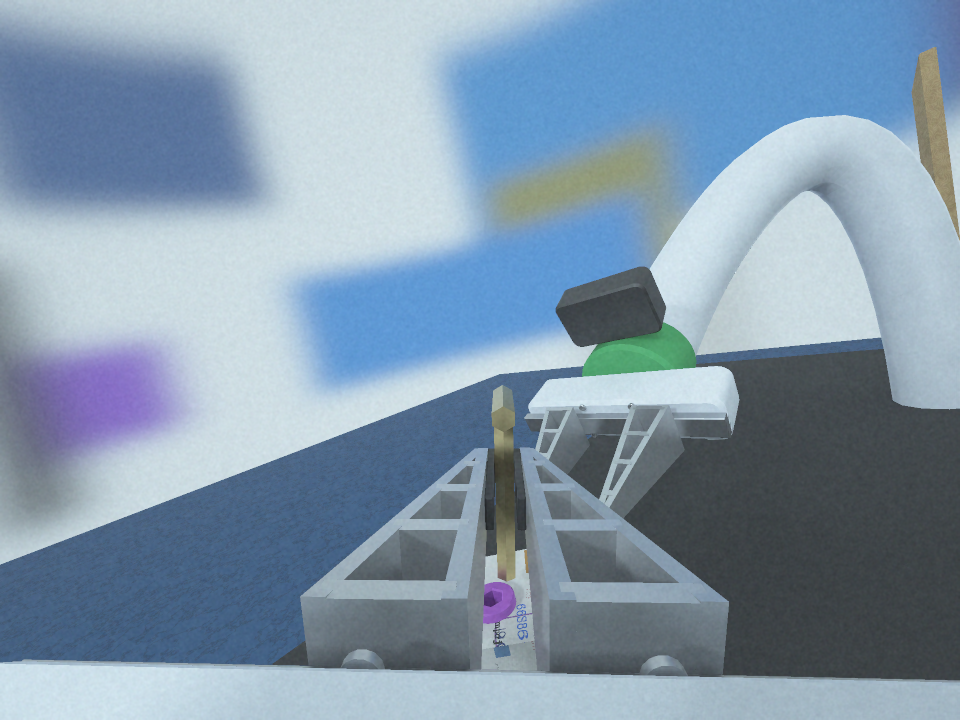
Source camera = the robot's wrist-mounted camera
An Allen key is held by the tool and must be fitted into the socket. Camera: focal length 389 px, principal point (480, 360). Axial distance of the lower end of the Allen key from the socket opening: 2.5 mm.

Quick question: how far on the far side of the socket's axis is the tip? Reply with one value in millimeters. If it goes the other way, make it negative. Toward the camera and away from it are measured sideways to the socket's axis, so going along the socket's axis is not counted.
4.5
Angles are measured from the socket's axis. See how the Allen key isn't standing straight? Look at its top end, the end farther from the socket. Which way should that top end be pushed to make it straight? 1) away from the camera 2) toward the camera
1
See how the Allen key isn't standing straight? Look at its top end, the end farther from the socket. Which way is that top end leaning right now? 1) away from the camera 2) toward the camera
2
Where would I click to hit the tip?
(506, 575)
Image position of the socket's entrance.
(491, 597)
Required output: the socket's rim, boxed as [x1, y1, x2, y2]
[481, 589, 501, 605]
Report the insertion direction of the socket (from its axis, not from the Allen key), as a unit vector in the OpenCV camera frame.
[0.23, 0.97, 0.09]
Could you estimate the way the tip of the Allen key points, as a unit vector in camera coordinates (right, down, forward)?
[0.03, 0.99, 0.16]
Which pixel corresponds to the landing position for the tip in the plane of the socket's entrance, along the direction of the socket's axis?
(508, 582)
